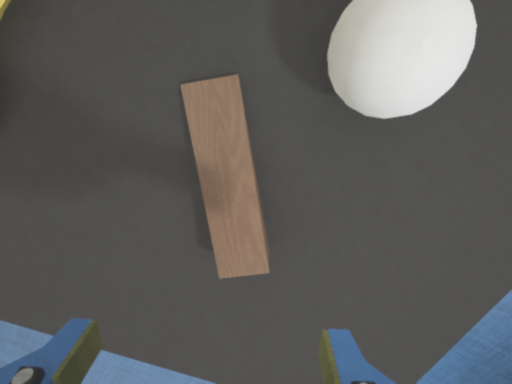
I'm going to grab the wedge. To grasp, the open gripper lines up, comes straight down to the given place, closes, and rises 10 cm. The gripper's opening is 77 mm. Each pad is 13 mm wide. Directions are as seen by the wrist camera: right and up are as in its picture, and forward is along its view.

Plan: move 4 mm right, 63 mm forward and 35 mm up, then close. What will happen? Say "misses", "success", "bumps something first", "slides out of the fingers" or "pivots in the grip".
success

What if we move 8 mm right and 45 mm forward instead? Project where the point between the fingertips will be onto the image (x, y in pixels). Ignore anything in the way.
[239, 290]

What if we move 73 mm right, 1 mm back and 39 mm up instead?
[417, 225]
